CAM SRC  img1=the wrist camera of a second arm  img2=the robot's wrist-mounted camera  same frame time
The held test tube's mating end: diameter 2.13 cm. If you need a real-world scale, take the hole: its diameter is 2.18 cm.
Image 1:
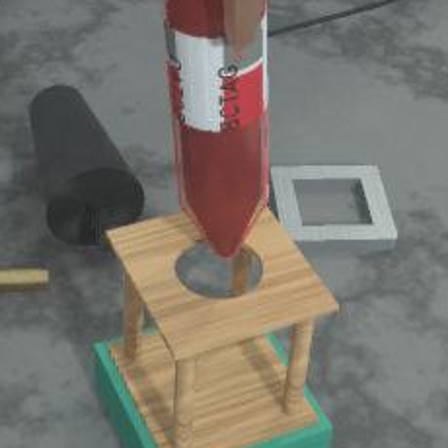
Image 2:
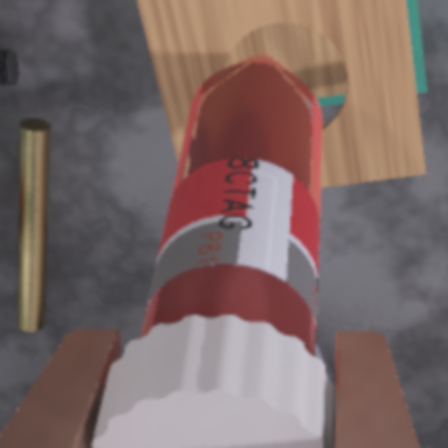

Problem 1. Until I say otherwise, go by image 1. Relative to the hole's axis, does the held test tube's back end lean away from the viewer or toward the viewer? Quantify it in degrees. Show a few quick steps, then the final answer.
If it were straight, the held test tube would be seen about 47° from end-on
It's seen about 45° from end-on
Its back end leans 47 - 45 = 2° toward the viewer, so its tip points away from the viewer
Final answer: toward, 2 degrees
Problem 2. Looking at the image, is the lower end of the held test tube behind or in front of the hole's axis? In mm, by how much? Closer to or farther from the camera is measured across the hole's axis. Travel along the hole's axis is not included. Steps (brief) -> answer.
Image 1: tip at (225, 252), hole at (218, 267)
Image 2: tip at (262, 67), hole at (286, 83)
Let g be the gap along the axis, d the offset away from image 1's camera, and s the offset to the right in image 1
s ≈ 1.5 mm
In image 1 it looks 3.6 mm out along the axis: 0.72 g + 0.7 d = 3.6
In image 2 it looks -4.3 mm across the axis (right is positive): -0.98 d + 0.22 s = -4.3
Solving: g = 0.4 mm, d = 4.7 mm
Final answer: behind, 4.7 mm
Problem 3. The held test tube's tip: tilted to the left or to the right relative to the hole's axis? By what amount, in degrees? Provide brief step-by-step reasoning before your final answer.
Tip at (225, 252)
50 mm back along its center line: (218, 90)
If it were straight, that would be at (239, 87)
The difference has a component of 20.7 px to the left
At about 4.59 px/mm, that's 20.7 / 4.59 = 4.5 mm
Its back end leans asin(4.5 / 50) = 5° that way, so its tip points to the right
Final answer: right, 5 degrees
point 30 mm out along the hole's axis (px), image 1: (226, 172)
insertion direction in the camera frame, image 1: [-0.04, 0.76, 0.65]
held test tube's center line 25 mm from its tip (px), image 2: (253, 142)
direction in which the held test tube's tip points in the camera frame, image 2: [0.01, -0.64, 0.77]
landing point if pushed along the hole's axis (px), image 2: (262, 67)
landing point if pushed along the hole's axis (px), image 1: (225, 254)
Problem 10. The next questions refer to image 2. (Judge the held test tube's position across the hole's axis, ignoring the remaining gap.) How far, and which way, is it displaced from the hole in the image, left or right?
4.4 mm left
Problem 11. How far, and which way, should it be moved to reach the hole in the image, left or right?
4.4 mm right
